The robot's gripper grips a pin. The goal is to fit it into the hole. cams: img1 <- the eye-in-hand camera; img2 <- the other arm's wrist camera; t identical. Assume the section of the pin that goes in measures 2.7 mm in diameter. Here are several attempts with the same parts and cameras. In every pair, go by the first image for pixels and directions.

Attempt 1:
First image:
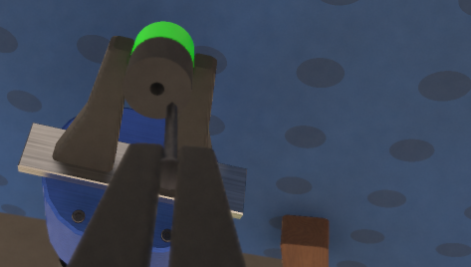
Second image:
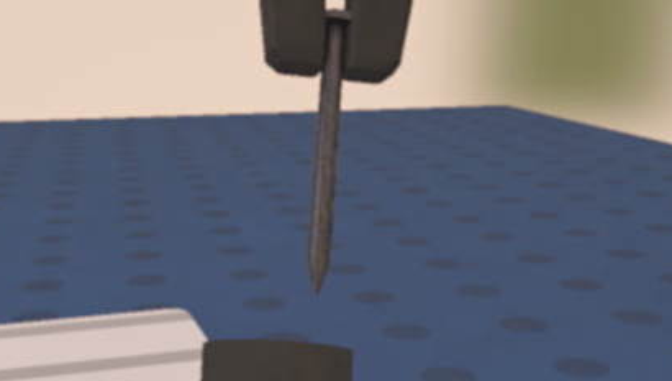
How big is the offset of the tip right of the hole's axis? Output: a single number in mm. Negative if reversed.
4

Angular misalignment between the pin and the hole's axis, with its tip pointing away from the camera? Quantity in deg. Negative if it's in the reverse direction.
8
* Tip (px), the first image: (172, 102)
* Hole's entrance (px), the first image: (157, 88)
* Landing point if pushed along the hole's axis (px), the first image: (173, 90)
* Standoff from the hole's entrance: 6 mm

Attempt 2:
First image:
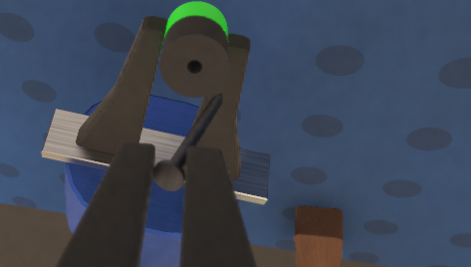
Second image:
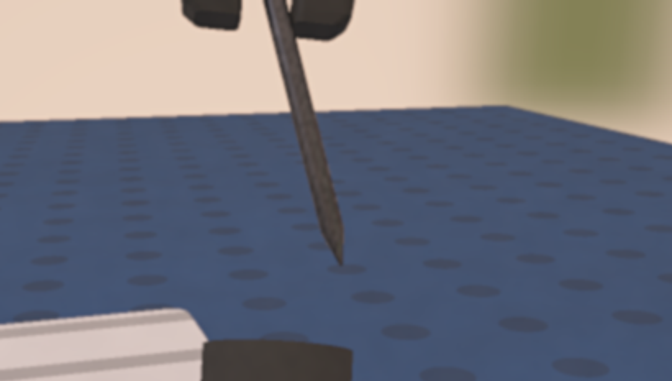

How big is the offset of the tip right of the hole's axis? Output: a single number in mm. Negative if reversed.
6

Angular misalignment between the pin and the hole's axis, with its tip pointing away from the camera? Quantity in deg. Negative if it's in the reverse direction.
1
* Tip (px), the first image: (221, 93)
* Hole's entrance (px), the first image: (194, 66)
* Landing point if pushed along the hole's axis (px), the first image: (220, 74)
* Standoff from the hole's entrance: 10 mm

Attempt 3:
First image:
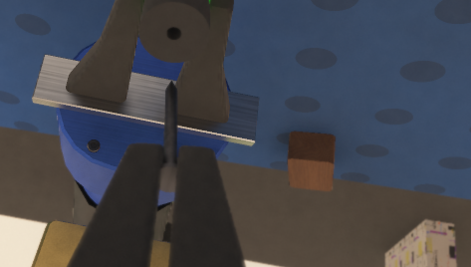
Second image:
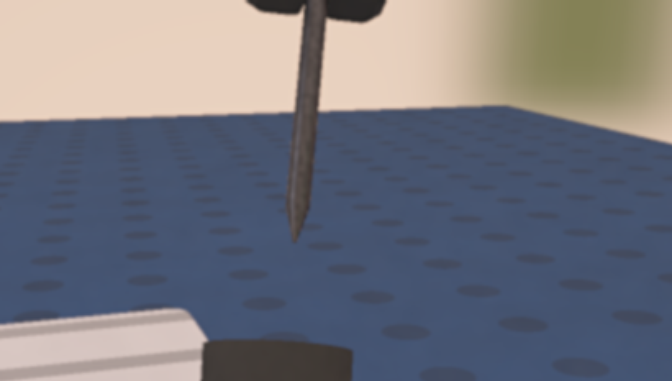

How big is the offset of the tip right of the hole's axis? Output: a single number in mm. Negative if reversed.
1

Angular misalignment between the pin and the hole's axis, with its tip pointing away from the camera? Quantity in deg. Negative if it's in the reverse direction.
6
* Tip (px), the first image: (171, 81)
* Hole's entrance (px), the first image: (173, 33)
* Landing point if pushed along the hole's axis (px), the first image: (174, 55)
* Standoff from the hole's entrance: 11 mm

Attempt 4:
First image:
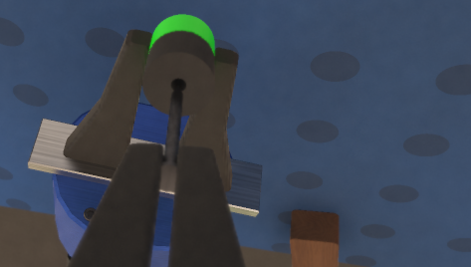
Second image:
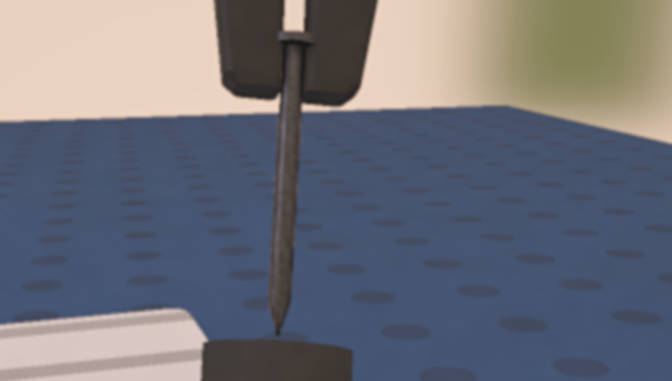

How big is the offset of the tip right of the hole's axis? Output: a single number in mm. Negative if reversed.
0

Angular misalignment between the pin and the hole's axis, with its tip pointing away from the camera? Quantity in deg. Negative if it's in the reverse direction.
0
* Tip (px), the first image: (178, 86)
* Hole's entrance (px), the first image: (178, 85)
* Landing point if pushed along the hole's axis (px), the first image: (178, 83)
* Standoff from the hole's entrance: 1 mm
